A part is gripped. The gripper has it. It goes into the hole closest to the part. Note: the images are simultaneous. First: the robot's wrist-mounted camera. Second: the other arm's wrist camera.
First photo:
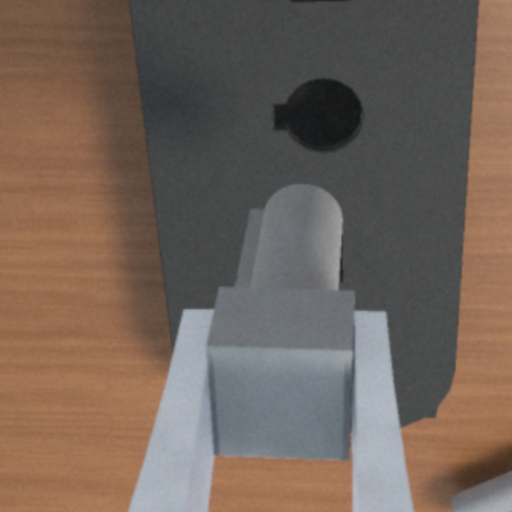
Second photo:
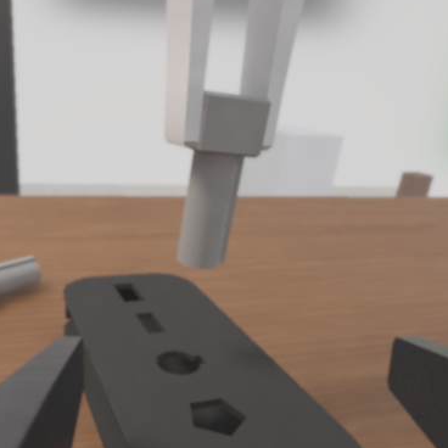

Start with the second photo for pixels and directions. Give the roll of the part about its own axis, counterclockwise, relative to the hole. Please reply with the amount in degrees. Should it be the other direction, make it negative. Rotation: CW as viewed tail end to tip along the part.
-1

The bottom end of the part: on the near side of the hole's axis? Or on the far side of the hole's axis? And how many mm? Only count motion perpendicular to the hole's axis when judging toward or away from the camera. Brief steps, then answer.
The second photo: tip at (197, 261), hole at (178, 362)
The first photo: tip at (302, 219), hole at (323, 116)
Let g be the gap along the axis, d the offset away from the second photo's camera, and s the offset to the right in the second photo
s ≈ 2.4 mm
In the second photo it looks 33.5 mm out along the axis: 0.85 g + 0.53 d = 33.5
In the first photo it looks 17.3 mm out along the axis: 0.41 g + 0.82 d - 0.4 s = 17.3
Solving: g = 37.1 mm, d = 3.7 mm
Answer: 3.7 mm to the far side

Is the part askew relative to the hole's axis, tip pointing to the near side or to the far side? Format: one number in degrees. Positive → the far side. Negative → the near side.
-1

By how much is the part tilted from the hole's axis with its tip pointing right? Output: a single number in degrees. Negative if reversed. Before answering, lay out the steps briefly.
Tip at (197, 261)
50 mm back along its center line: (225, 99)
If it were straight, that would be at (217, 98)
The difference has a component of 7.9 px right
At about 3.5 px/mm, that's 7.9 / 3.5 = 2.3 mm
Its tail end leans asin(2.3 / 50) = 3° that way, so its tip points left
Answer: -3

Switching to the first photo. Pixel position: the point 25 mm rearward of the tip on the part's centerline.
(293, 300)

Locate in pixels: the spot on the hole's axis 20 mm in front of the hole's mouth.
(323, 162)

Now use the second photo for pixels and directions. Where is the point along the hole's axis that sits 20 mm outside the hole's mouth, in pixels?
(183, 311)

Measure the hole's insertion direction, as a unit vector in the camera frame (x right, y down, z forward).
[-0.07, 0.91, 0.42]

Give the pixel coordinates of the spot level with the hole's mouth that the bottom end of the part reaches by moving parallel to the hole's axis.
(185, 357)

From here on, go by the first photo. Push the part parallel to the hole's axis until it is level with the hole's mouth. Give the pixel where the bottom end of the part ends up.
(304, 126)

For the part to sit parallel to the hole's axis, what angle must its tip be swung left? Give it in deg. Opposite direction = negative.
+3

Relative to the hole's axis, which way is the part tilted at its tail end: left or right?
Left
